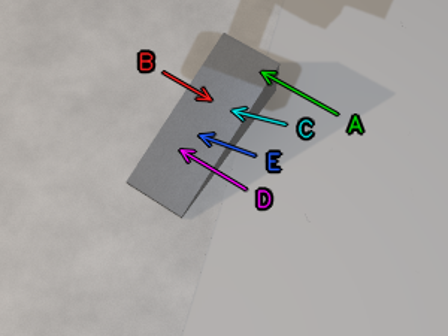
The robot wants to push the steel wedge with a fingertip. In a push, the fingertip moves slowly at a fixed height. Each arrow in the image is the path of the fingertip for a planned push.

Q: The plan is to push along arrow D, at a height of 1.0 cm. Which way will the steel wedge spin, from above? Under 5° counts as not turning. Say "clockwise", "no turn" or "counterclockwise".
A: clockwise
